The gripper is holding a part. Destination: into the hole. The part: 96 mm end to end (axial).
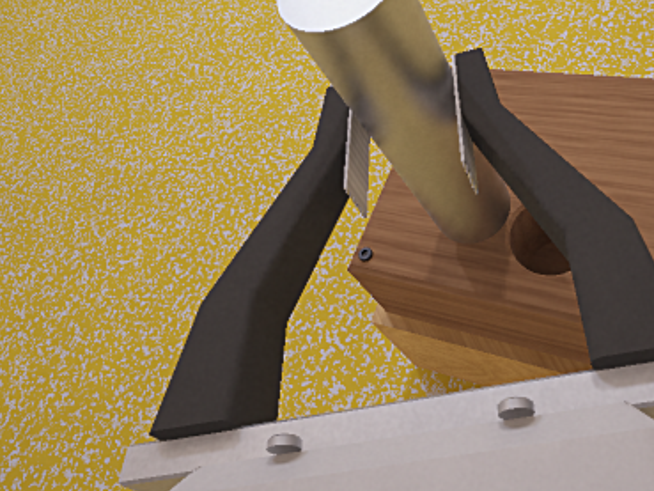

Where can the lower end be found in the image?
(471,206)
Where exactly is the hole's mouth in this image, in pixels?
(550,233)
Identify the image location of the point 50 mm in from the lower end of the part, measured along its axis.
(418,117)
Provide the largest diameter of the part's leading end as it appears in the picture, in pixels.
79 px
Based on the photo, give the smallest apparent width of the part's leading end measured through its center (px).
69 px
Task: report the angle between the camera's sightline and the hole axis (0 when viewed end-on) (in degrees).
29°
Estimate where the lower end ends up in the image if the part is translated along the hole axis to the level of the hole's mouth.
(479,221)
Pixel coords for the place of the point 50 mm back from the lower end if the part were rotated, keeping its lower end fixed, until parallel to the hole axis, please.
(419,102)
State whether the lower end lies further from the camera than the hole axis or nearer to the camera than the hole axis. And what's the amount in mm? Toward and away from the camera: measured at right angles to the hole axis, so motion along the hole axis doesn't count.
further, 13.4 mm
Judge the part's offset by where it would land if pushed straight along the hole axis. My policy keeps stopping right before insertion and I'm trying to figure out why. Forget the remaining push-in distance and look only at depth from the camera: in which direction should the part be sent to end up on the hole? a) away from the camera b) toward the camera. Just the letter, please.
b
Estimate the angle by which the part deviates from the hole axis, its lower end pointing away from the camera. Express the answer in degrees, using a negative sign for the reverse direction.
5
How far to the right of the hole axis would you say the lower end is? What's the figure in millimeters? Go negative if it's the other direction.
-18.3
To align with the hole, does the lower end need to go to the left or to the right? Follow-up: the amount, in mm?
right, 18.3 mm
